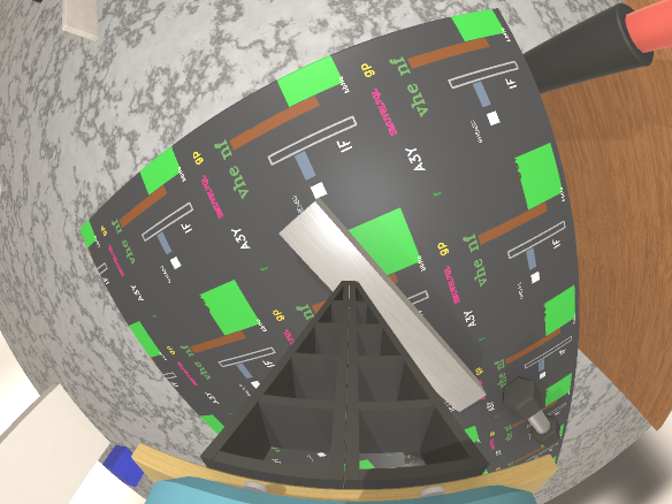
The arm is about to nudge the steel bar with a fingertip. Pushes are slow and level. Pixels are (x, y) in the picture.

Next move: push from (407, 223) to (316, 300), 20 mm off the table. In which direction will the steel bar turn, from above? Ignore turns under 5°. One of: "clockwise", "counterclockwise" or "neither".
counterclockwise
